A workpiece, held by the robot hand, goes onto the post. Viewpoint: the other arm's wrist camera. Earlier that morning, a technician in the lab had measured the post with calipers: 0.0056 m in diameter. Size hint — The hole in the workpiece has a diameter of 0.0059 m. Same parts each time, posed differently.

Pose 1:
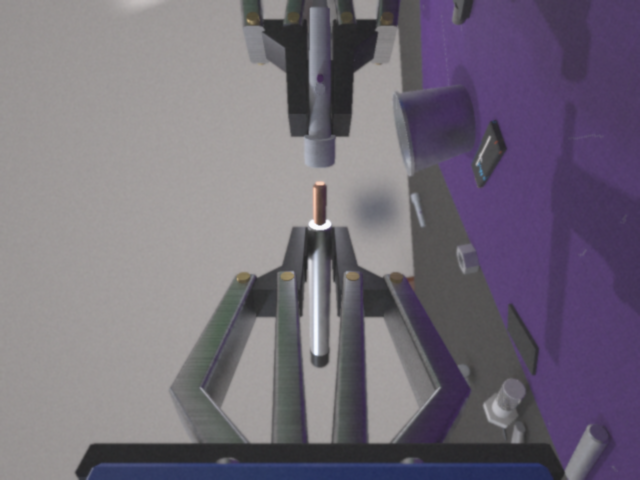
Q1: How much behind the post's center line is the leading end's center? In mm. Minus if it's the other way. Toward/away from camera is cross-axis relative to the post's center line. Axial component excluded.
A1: 0.0

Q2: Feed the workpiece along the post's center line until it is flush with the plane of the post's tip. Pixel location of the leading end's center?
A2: [320, 183]

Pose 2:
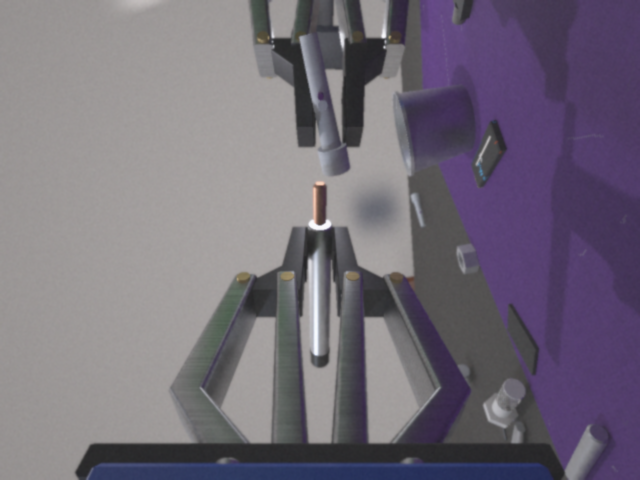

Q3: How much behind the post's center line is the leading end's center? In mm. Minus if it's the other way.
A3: 7.5

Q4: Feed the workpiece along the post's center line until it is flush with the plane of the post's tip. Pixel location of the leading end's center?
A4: [336, 176]

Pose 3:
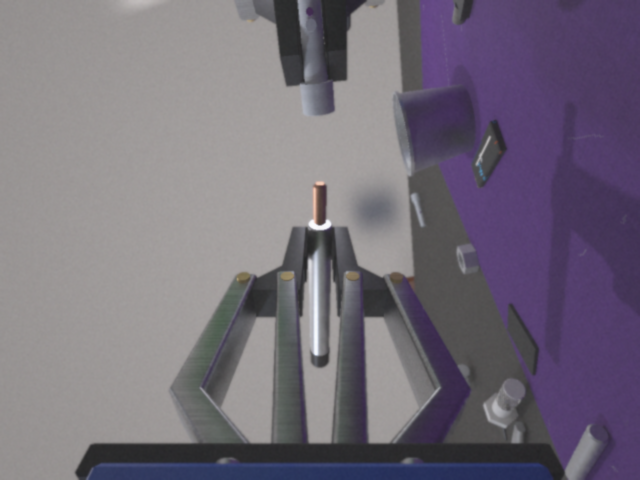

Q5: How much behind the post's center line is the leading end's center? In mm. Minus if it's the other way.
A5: 3.6

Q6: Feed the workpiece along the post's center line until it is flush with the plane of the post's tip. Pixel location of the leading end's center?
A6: [319, 180]

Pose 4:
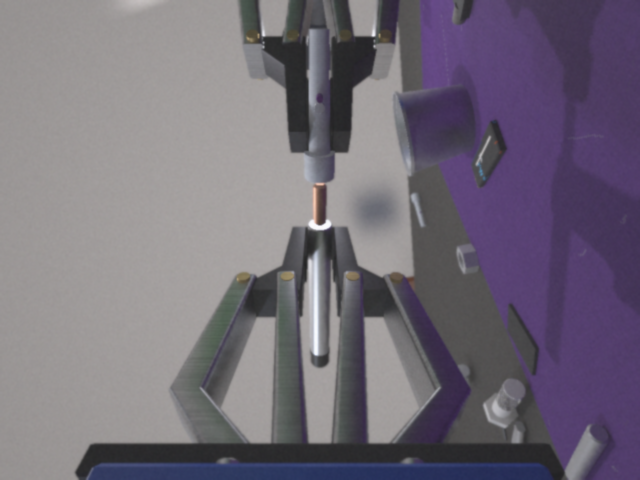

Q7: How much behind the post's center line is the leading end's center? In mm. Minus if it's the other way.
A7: -1.1

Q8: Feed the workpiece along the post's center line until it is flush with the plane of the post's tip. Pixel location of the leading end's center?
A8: [319, 184]

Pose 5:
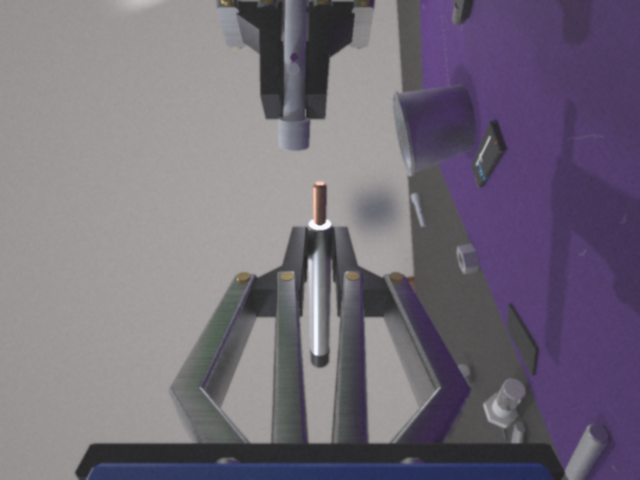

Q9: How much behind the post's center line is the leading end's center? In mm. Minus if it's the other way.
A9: 2.7

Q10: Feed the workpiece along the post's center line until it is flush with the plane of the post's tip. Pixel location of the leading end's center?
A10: [295, 181]

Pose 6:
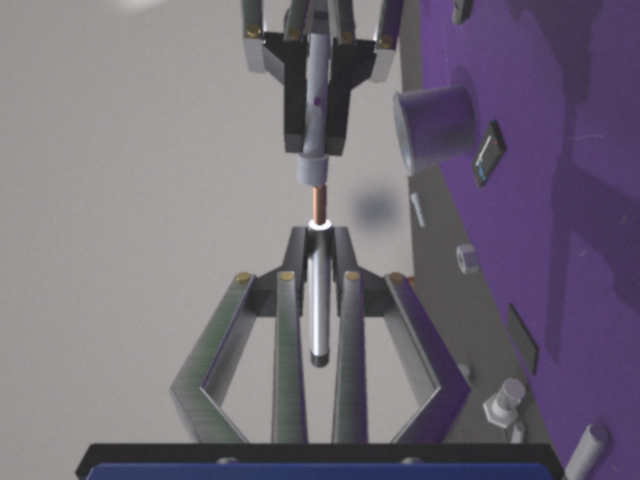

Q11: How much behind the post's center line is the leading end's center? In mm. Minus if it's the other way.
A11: -0.7

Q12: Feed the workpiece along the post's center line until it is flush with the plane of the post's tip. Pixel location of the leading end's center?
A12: [312, 184]

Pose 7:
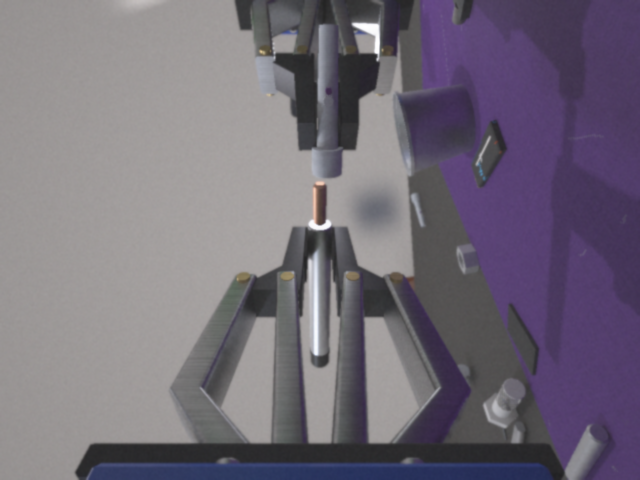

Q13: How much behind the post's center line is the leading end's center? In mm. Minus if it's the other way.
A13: 0.1

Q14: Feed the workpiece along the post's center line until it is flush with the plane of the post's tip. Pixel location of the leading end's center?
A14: [327, 183]

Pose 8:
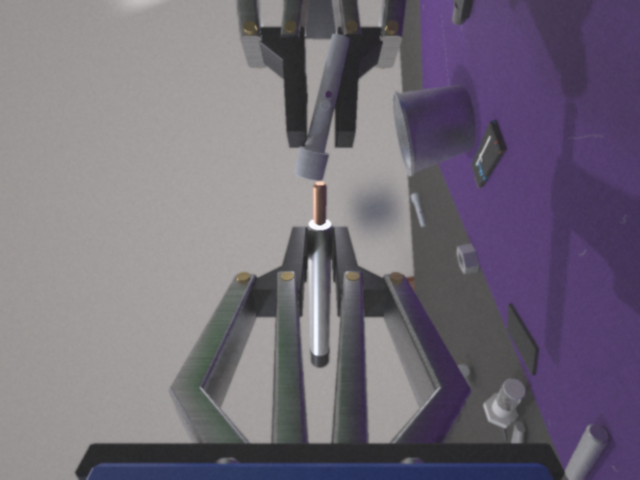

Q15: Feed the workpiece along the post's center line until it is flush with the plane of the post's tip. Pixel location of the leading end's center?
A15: [308, 183]
